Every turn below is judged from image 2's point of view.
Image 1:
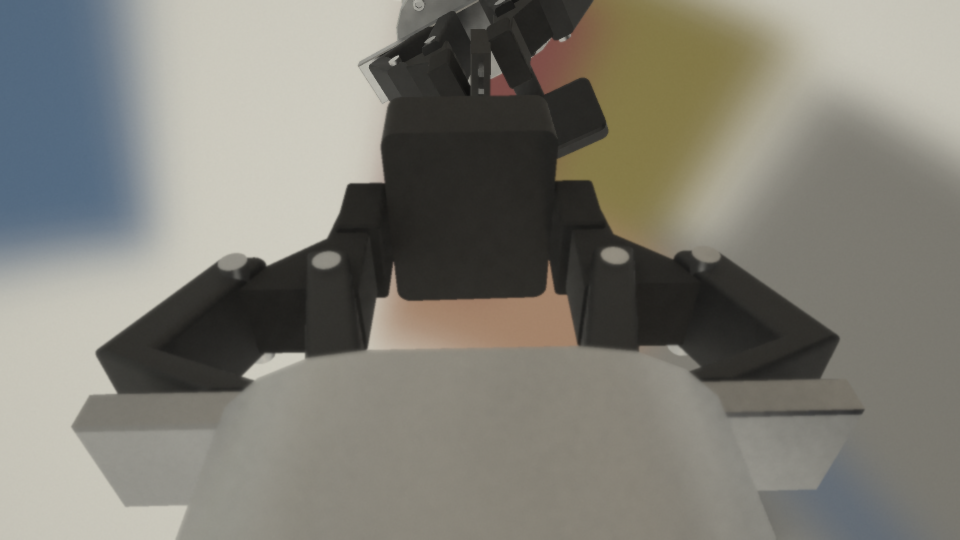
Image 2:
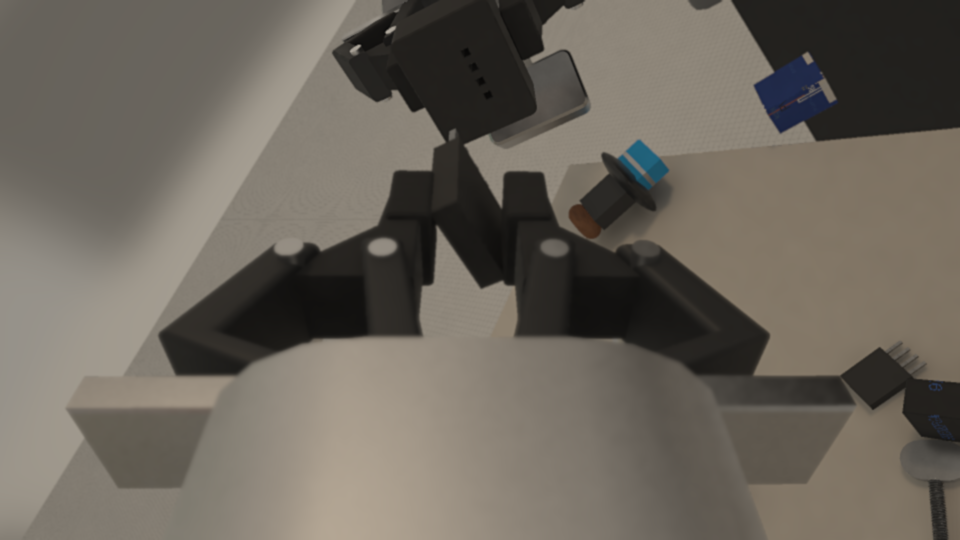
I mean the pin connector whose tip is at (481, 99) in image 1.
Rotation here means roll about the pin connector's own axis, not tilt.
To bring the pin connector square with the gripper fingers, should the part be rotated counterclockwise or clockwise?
Clockwise
